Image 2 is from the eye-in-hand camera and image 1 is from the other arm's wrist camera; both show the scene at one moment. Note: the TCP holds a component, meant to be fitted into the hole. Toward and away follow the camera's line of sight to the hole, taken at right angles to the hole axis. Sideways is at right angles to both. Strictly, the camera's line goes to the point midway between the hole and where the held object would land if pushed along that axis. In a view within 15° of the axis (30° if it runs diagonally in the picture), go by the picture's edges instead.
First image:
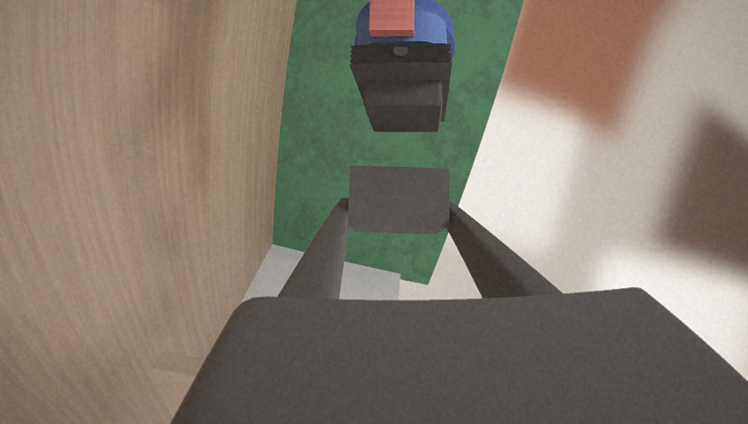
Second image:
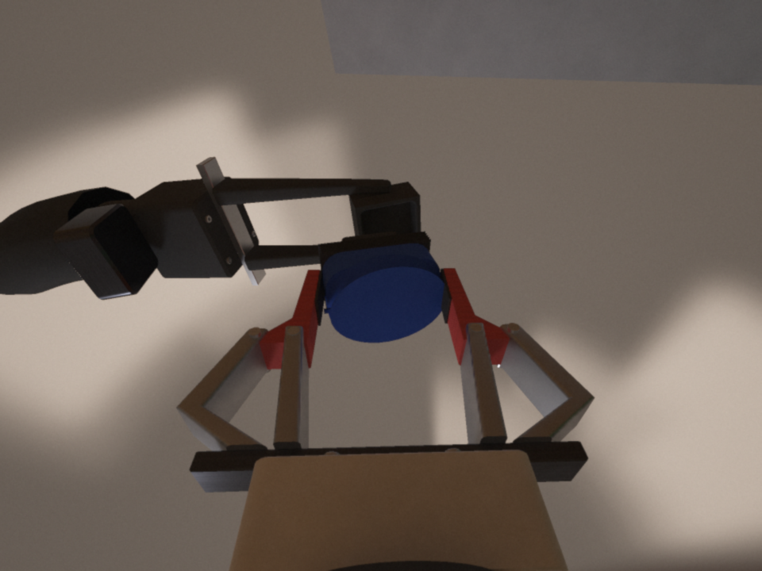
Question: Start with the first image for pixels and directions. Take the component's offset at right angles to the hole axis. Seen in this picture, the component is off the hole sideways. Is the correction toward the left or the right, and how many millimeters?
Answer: Toward the left, 2.0 mm

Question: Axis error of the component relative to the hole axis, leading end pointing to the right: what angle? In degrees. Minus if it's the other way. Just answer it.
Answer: 0.0

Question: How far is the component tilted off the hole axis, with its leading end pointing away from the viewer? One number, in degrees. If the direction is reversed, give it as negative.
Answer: 0.0

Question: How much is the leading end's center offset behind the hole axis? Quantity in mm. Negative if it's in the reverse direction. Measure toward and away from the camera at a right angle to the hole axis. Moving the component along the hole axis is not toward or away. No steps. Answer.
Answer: -18.6

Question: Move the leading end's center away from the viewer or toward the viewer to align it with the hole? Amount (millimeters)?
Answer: Away, 18.6 mm

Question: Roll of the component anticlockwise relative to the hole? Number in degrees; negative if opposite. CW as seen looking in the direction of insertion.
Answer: -5.5
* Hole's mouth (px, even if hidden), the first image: (398, 177)
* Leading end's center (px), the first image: (404, 119)
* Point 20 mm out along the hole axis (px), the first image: (399, 137)
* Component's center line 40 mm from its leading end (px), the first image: (404, 42)
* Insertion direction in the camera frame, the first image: [-0.04, 0.99, -0.13]
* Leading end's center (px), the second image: (369, 256)
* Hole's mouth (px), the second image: (390, 231)
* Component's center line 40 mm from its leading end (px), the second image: (386, 299)
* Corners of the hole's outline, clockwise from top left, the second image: (361, 212), (415, 201), (416, 248), (367, 259)
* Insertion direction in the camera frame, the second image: [-0.24, -0.58, 0.78]
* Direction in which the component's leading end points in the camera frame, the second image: [-0.24, -0.58, 0.78]
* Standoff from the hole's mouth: 21.3 mm
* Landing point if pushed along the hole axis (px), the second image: (362, 239)
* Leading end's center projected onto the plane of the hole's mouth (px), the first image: (403, 167)
